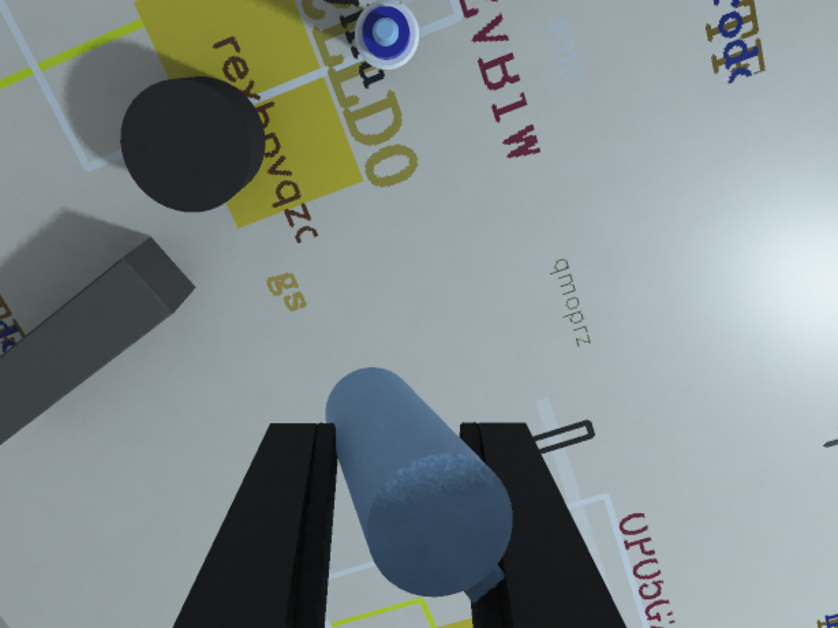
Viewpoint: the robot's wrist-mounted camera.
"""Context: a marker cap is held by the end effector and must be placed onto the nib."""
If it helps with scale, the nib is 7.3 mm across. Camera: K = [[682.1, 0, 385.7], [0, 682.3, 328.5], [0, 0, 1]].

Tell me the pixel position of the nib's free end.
(384, 29)
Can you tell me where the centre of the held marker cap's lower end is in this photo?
(370, 411)
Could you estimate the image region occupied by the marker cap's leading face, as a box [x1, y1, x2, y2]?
[325, 367, 414, 455]
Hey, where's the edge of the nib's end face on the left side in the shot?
(376, 29)
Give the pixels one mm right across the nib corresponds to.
7.9
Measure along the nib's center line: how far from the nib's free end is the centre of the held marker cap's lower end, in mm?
Can't tell exactly from nearly end-on: roughly 5 to 16 mm. A look from the side would settle it.
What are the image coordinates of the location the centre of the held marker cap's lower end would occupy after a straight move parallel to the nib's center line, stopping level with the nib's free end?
(373, 365)
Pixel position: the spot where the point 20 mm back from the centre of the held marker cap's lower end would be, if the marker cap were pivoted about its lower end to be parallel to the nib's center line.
(364, 503)
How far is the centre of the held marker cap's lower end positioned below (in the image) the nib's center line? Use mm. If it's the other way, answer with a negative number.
46.7
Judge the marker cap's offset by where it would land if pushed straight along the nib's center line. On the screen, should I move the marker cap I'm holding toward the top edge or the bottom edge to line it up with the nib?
top
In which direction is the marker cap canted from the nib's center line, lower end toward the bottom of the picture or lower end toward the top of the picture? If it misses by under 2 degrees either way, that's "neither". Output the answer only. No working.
Down
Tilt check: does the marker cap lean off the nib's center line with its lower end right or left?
Left
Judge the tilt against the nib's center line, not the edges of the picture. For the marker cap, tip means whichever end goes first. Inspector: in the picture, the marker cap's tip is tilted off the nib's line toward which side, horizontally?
Left
